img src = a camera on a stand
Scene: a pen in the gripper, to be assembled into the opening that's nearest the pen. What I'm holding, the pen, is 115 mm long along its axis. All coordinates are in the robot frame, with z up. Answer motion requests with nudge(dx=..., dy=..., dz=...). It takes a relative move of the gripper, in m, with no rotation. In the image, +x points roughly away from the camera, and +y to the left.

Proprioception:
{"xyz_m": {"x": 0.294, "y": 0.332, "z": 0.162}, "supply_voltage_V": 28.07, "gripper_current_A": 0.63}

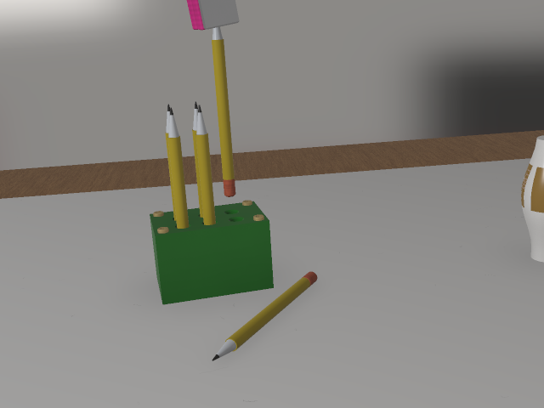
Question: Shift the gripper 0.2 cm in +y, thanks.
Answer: nudge(dx=0.000, dy=0.002, dz=0.000)
